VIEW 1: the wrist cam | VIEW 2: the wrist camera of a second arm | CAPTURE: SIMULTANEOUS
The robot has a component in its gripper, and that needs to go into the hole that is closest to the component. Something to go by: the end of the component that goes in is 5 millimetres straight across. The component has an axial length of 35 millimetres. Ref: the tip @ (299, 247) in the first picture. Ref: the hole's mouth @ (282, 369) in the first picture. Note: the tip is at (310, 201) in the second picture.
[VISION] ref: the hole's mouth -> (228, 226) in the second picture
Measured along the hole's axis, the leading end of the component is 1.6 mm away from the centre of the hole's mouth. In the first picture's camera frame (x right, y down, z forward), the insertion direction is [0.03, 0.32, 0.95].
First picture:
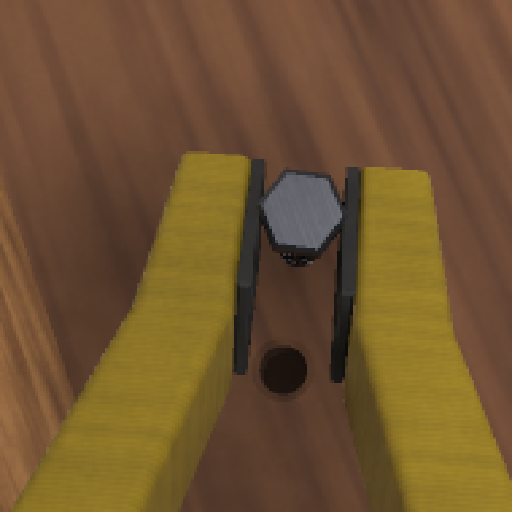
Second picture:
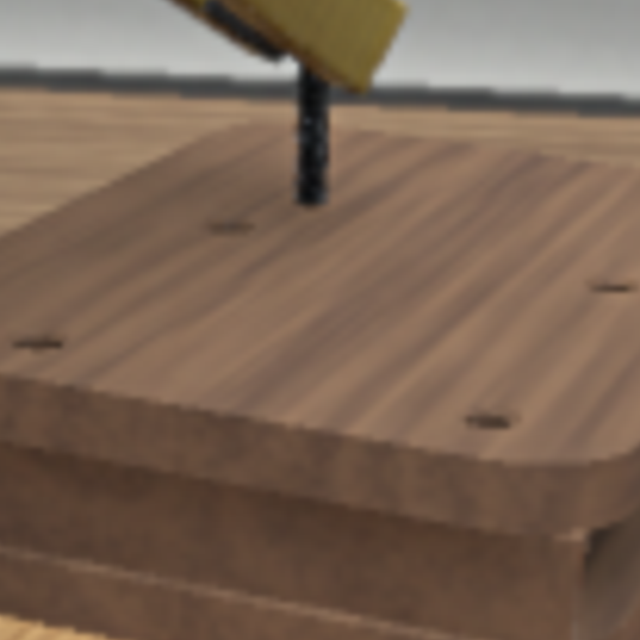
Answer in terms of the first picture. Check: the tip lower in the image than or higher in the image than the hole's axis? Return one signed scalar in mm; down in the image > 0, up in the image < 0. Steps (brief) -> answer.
Tip at (299, 247), hole at (282, 369)
Gap along the axis ≈ 1.6 mm
Pushed straight in, it lands at (299, 249)
Its miss has a component of 119.8 px up in the image
Scale that way ≈ 8.41 px/mm
Offset = 119.8 / 8.41 = 14.2 mm
Answer: -14.2

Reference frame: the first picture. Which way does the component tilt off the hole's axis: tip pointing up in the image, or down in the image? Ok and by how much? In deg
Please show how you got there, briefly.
Tip at (299, 247)
30 mm back along its center line: (301, 216)
If it were straight, that would be at (285, 191)
The difference has a component of 25.2 px down in the image
At about 9.87 px/mm, that's 25.2 / 9.87 = 2.6 mm
Its top leans asin(2.6 / 30) = 5° that way, so its tip points up in the image
Answer: Up, 5°

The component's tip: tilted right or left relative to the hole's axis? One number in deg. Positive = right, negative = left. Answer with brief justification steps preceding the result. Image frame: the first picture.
Tip at (299, 247)
30 mm back along its center line: (301, 216)
If it were straight, that would be at (285, 191)
The difference has a component of 16.9 px right
At about 10.04 px/mm, that's 16.9 / 10.04 = 1.7 mm
Its top leans asin(1.7 / 30) = 3° that way, so its tip points left
Answer: -3
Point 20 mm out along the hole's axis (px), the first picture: (271, 349)
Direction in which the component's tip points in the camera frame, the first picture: [-0.03, 0.23, 0.97]
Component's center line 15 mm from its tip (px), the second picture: (313, 99)
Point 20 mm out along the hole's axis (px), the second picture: (233, 81)
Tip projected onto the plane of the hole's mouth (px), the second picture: (310, 212)

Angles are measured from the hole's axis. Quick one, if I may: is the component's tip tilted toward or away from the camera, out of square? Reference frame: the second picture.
Away

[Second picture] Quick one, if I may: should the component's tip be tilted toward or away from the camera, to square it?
Toward

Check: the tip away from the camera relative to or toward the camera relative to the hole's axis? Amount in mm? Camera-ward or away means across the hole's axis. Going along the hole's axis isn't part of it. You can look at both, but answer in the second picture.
Away, 9.0 mm

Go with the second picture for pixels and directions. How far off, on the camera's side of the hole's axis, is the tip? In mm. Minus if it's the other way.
-9.0
